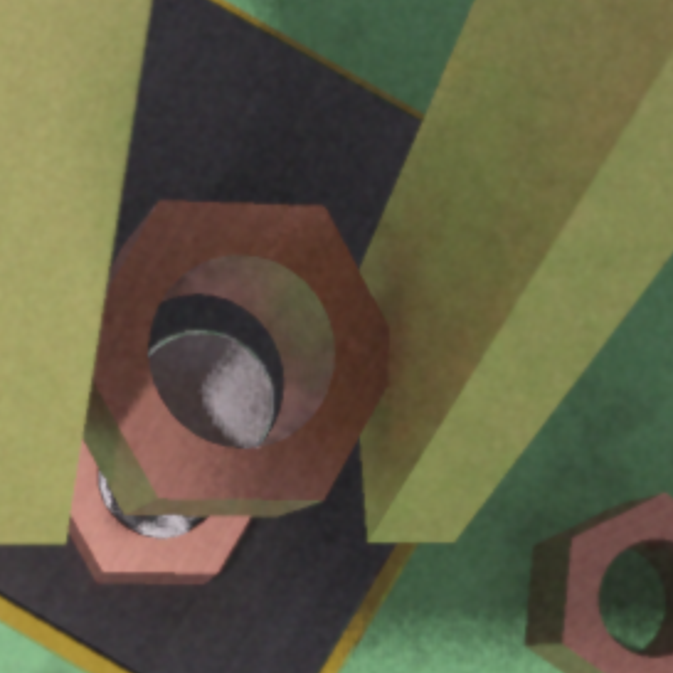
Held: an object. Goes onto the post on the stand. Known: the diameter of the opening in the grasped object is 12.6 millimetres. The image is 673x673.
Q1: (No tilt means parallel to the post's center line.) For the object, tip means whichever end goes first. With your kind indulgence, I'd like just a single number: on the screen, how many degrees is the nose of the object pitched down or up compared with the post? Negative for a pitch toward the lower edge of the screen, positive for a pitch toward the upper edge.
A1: +2°

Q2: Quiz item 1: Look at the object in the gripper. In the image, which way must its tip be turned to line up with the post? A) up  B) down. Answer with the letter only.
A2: B

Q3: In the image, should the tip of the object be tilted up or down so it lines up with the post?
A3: down

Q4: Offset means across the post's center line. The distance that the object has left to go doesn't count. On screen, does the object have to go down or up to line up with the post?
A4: Up

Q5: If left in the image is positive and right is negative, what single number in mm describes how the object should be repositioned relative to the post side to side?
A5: -1 mm

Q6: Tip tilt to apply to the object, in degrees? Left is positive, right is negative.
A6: -9°

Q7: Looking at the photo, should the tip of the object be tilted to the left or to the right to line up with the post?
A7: To the right.
